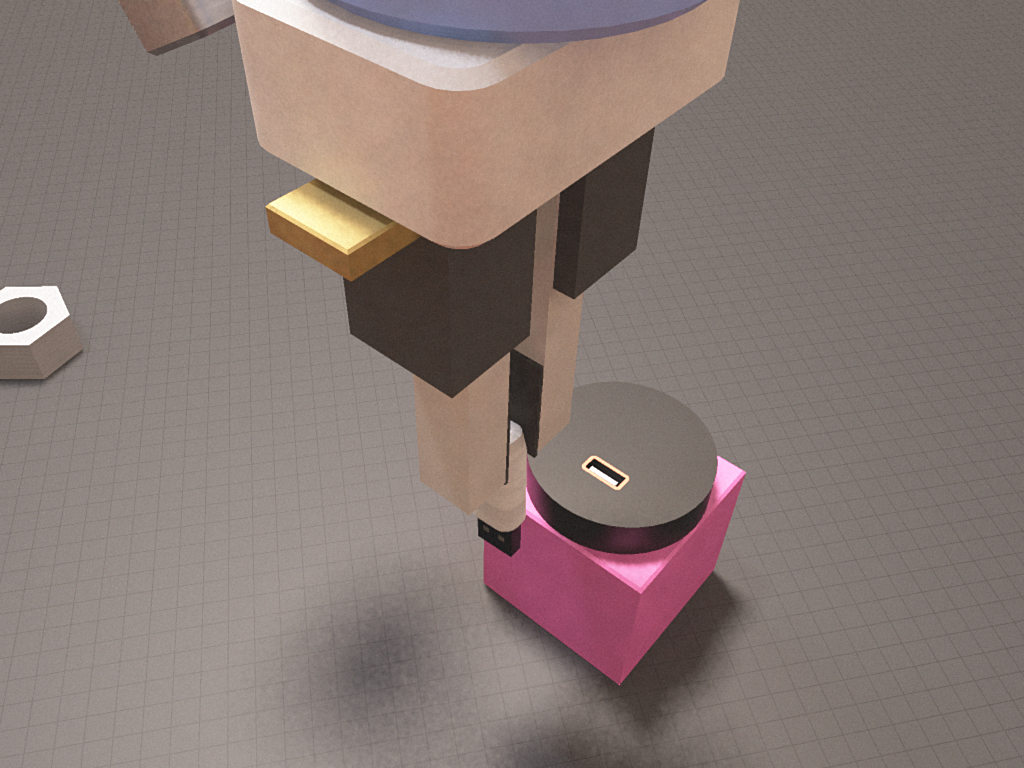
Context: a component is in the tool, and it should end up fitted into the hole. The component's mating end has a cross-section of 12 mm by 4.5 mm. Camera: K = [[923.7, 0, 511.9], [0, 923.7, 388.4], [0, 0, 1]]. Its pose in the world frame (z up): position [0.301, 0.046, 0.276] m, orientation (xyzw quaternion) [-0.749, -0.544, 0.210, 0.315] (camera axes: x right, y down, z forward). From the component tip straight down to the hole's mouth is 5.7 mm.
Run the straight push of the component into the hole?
No. Tilt the component's top 2.1° right and 4.3° towards the camera, pivoting on its tip. Move the component 28.6 mm right and 33.6 mm away from the camera. Then guide it straight in.

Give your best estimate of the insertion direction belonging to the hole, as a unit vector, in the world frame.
[0.00, 0.00, -1.00]

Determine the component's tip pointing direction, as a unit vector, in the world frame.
[0.08, 0.00, -1.00]

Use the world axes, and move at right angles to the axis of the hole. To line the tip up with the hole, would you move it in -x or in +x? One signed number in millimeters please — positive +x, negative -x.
-18.3

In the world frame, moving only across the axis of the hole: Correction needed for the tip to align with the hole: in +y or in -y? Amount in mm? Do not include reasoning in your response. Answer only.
+y, 40.2 mm

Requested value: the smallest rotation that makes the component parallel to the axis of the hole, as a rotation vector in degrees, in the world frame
[0, 5, 0]
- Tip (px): (499, 542)
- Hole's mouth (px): (605, 472)
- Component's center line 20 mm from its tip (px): (498, 493)
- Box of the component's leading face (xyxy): [477, 526, 521, 557]
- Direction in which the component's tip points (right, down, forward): [0.00, 0.75, 0.66]
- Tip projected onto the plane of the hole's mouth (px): (498, 553)
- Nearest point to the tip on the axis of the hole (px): (607, 460)
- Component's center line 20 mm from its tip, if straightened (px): (500, 497)
